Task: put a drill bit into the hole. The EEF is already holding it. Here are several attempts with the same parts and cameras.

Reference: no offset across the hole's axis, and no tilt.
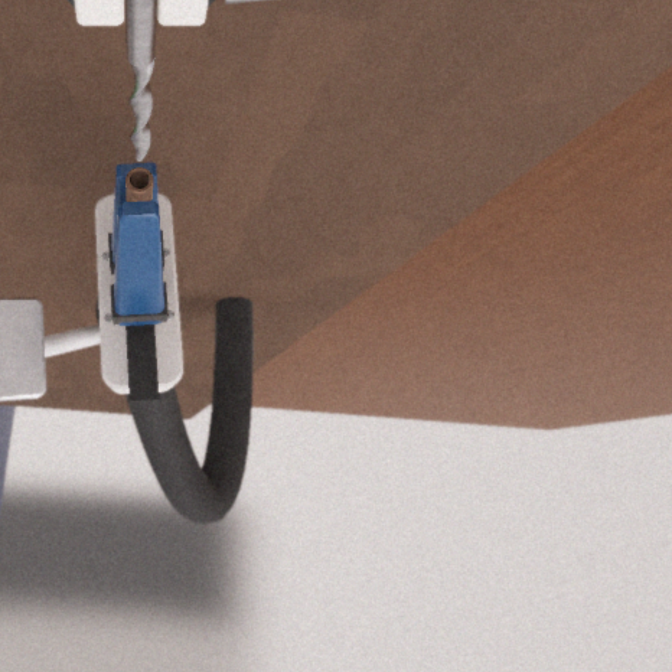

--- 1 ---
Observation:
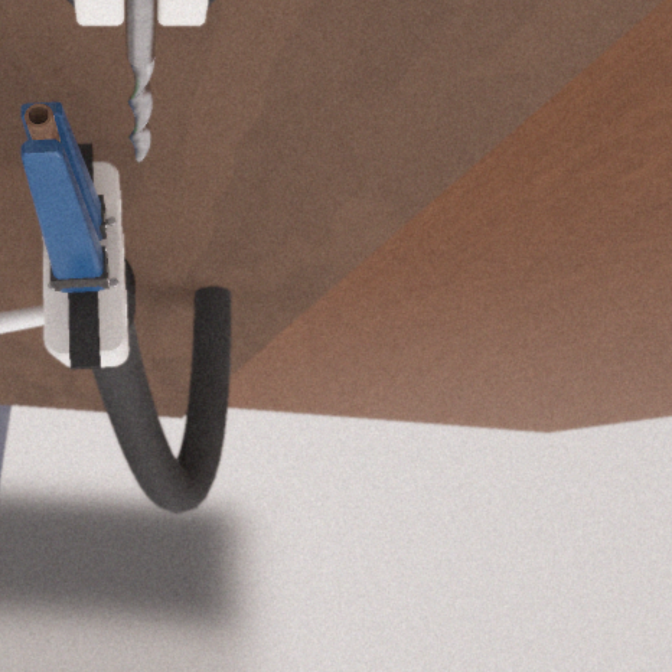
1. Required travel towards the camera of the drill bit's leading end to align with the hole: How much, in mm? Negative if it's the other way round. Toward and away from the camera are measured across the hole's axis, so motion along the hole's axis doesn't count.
-21.9
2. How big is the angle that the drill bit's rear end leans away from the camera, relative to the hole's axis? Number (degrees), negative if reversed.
0
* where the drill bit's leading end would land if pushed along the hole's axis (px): [139, 168]
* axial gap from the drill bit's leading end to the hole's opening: 8.3 mm

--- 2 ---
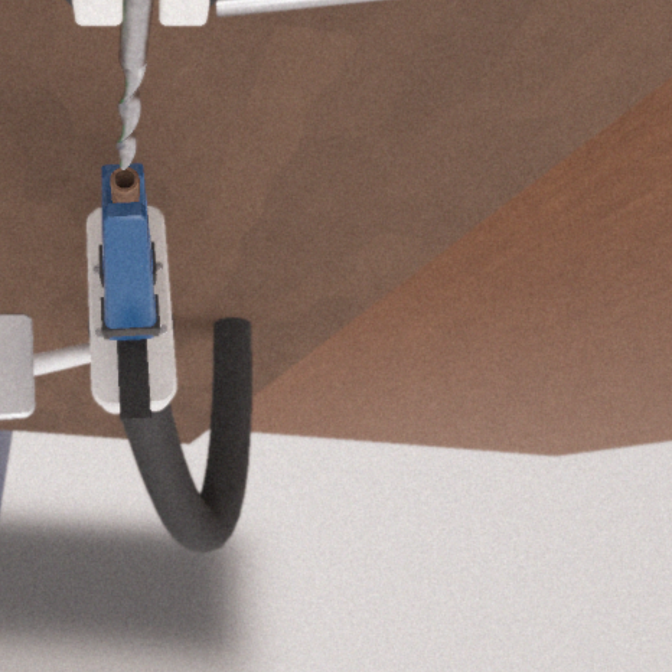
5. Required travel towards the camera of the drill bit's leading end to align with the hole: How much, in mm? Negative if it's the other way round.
0.0
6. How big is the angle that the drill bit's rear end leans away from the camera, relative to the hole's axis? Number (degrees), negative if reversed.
0
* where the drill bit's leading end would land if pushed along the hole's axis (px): [124, 179]
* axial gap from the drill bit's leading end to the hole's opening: 9.0 mm

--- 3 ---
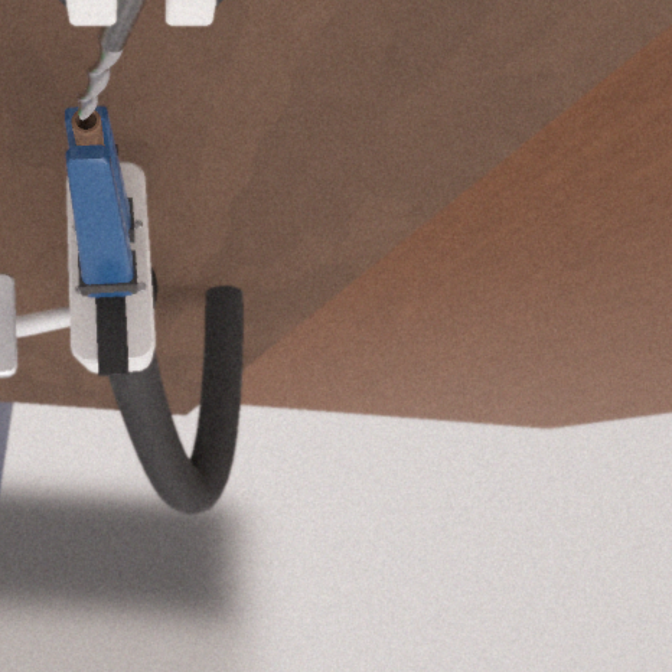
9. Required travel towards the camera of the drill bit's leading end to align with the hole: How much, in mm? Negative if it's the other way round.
-1.6
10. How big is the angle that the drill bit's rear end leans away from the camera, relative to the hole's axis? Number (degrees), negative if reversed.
-16
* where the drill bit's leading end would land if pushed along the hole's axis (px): [85, 125]
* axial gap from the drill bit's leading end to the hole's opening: 7.1 mm

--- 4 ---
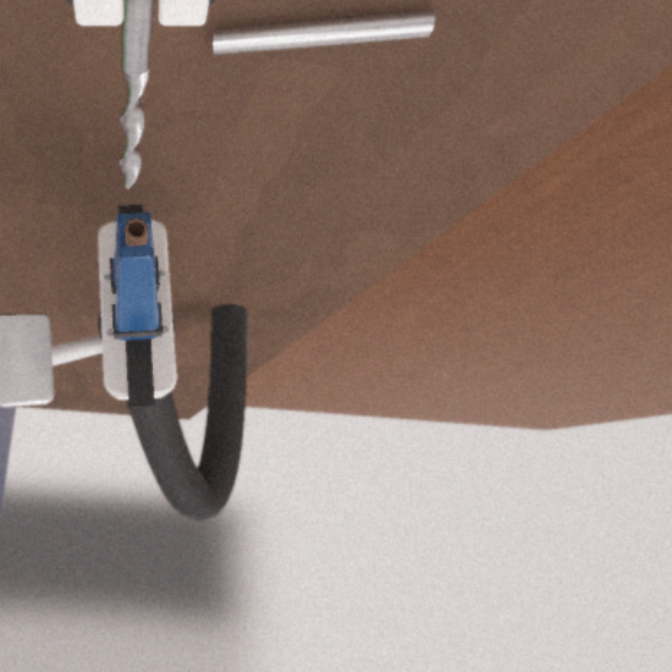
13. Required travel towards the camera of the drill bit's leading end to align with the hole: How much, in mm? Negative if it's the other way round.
-5.7
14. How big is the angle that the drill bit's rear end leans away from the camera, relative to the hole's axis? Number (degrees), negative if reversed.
10
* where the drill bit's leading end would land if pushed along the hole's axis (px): [131, 244]
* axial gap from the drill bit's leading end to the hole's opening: 47.9 mm

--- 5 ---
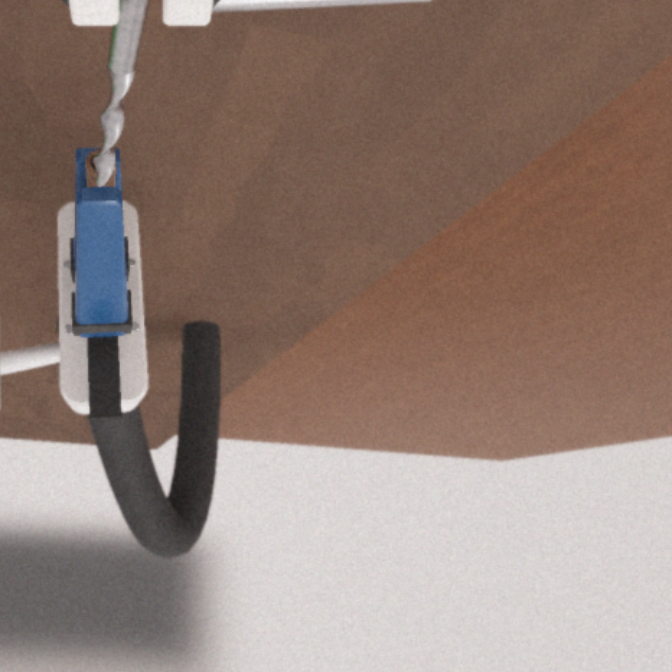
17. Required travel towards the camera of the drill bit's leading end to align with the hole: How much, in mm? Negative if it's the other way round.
-7.2
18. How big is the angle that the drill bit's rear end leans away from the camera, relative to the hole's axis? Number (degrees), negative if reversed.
6
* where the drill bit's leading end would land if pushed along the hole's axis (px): [101, 185]
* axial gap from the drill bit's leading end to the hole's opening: 3.6 mm

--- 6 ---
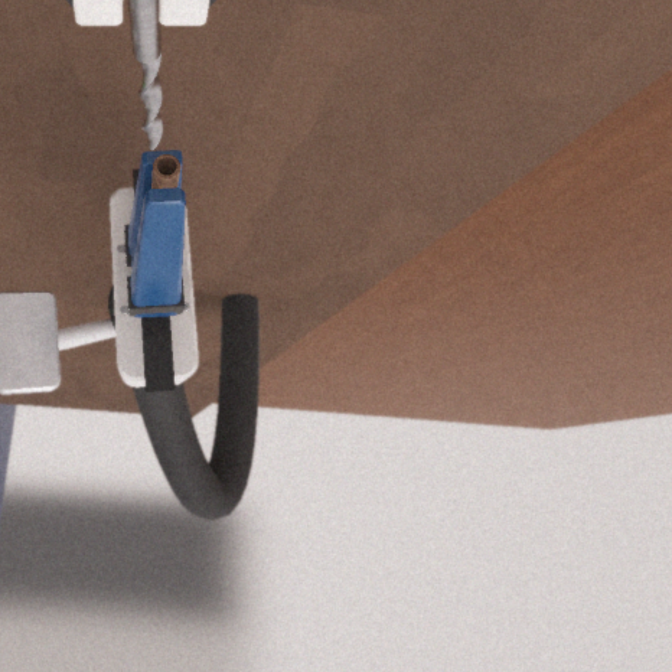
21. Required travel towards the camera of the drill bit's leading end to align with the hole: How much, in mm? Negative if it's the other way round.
-1.5
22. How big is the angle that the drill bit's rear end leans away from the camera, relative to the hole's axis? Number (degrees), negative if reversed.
-4
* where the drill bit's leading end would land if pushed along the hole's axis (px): [151, 169]
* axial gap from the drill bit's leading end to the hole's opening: 15.4 mm

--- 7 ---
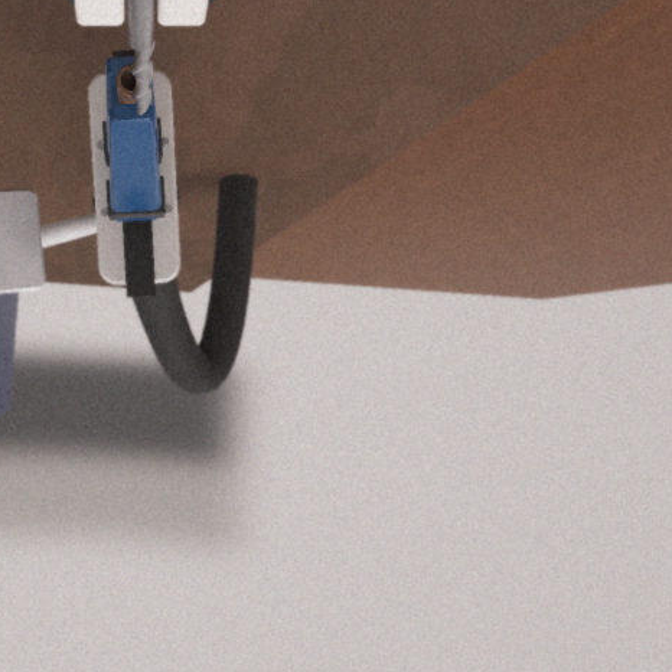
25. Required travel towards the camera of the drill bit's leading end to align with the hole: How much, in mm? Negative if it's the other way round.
-7.2
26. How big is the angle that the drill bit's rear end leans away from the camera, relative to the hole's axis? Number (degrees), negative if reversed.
0
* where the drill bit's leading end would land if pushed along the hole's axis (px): [140, 106]
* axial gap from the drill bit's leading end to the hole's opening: 1.6 mm
